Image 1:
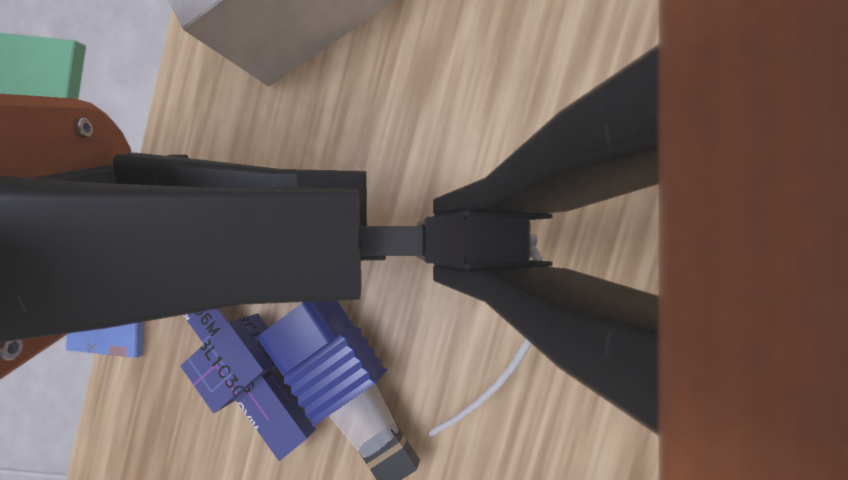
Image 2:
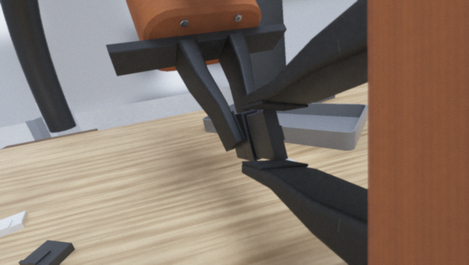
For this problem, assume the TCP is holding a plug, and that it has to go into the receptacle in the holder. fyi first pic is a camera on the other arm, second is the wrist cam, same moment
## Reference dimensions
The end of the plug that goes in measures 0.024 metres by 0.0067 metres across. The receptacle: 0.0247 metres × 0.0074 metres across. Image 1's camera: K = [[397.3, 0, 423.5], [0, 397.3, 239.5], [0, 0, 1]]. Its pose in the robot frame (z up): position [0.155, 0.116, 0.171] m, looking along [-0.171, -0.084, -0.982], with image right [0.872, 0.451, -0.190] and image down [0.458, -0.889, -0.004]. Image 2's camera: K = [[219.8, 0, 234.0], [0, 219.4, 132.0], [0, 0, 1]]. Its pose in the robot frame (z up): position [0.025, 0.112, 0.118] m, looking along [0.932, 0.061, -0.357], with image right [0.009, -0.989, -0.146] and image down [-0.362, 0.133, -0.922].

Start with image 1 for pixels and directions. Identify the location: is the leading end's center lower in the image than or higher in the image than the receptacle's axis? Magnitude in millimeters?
0 mm

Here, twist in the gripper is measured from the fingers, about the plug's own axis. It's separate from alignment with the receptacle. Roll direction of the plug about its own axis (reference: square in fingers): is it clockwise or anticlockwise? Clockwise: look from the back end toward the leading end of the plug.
Anticlockwise
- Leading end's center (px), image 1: [419, 240]
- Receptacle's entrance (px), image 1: [420, 239]
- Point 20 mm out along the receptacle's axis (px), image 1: [340, 239]
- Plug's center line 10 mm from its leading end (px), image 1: [379, 240]
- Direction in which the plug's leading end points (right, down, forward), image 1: [1.00, 0.00, 0.09]
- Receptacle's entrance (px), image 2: [255, 135]
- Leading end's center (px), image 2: [256, 135]
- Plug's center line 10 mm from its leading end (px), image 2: [265, 135]
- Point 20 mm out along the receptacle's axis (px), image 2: [276, 135]
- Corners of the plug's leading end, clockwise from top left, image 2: [245, 115], [256, 112], [266, 154], [256, 157]
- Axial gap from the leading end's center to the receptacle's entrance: 0 mm
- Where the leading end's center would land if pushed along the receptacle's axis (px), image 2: [256, 135]
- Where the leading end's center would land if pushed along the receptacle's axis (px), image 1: [420, 240]
